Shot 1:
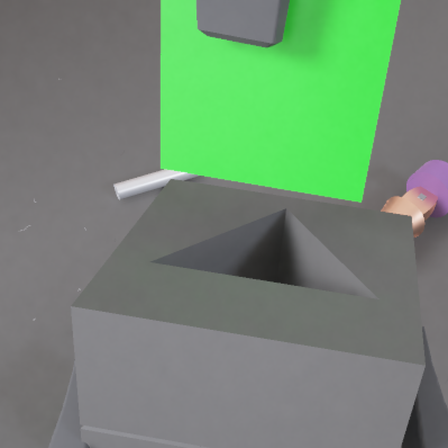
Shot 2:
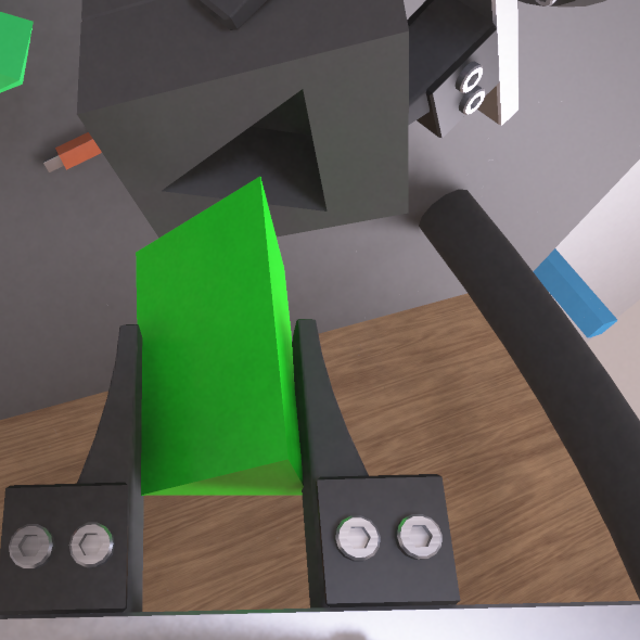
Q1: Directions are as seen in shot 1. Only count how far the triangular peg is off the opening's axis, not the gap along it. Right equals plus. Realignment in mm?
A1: 2 mm
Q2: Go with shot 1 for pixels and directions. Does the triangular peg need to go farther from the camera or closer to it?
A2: Closer to the camera, by 8 mm.
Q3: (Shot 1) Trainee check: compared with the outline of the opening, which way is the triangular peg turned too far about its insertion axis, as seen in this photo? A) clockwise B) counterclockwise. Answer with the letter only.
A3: A
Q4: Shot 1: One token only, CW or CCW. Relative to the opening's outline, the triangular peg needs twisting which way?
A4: CCW
